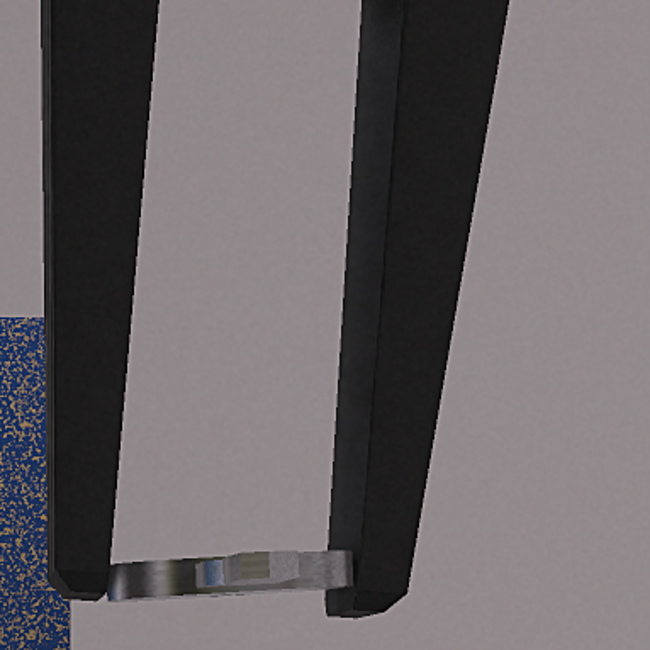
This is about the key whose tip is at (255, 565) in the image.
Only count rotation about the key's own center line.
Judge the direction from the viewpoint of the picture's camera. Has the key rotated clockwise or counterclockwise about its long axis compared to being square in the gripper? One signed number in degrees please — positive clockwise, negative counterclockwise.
-7
